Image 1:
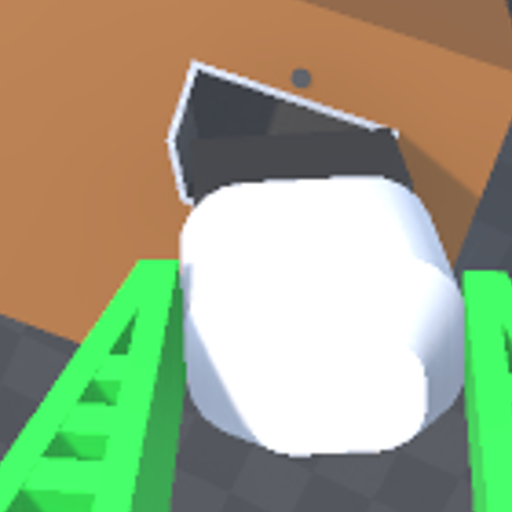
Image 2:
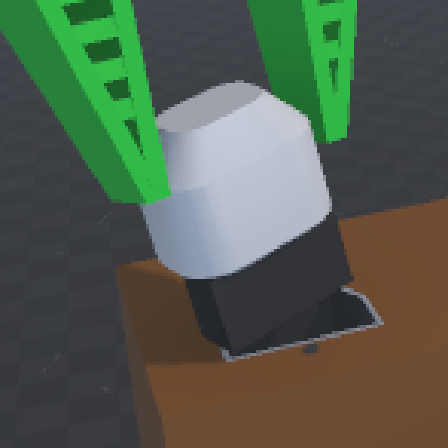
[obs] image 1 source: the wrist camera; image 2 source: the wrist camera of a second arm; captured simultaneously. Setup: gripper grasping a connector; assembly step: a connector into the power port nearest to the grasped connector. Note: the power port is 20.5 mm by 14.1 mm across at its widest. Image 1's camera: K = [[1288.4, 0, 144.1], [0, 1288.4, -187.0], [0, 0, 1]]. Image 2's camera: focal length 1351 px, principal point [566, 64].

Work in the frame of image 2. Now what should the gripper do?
Tilt the connector's rear end 9.3 deg right and 2.9 deg to the far side, pivoting on its tip. Roll it 19.8 deg clockwise, as seen from its rear end. Move the connector 3 mm right and 1 mm to the near side. Then push it straight in.
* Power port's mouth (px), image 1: [271, 161]
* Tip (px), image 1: [292, 194]
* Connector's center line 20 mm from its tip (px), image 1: [318, 313]
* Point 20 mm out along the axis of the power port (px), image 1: [255, 265]
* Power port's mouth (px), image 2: [293, 317]
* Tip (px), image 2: [268, 302]
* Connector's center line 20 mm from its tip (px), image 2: [231, 178]
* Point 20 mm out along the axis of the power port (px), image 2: [280, 186]
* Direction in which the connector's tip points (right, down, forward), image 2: [0.17, 0.90, 0.40]
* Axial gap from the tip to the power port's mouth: 2 mm
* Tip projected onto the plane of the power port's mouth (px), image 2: [270, 317]
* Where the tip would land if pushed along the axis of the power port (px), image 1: [294, 183]
